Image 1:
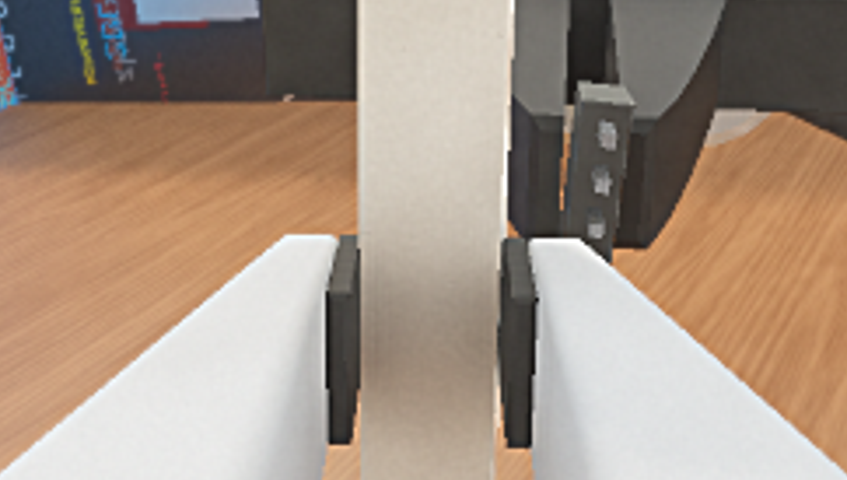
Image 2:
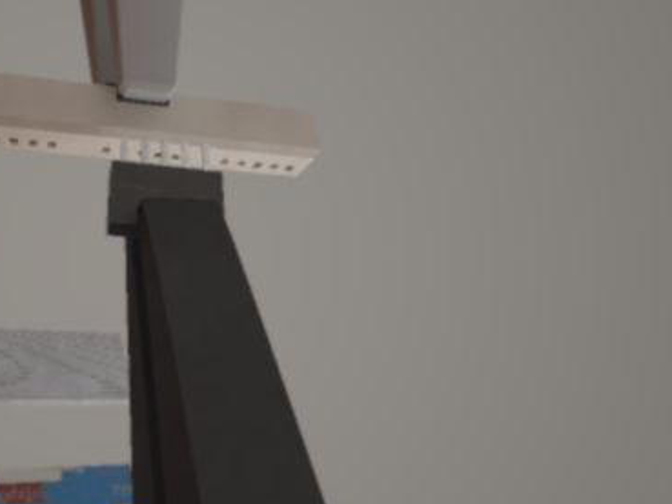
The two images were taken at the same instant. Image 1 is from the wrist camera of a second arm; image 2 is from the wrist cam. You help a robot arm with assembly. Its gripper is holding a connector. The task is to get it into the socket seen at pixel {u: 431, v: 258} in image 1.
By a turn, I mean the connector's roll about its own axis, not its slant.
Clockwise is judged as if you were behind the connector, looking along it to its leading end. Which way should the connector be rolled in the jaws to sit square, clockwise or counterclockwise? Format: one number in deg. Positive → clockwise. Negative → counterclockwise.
+4

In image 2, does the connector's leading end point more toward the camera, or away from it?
away

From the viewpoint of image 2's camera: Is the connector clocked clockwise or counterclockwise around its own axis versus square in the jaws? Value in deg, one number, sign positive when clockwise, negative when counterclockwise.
-4

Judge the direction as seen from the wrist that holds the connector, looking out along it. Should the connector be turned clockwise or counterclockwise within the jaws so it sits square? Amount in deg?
clockwise, 4°
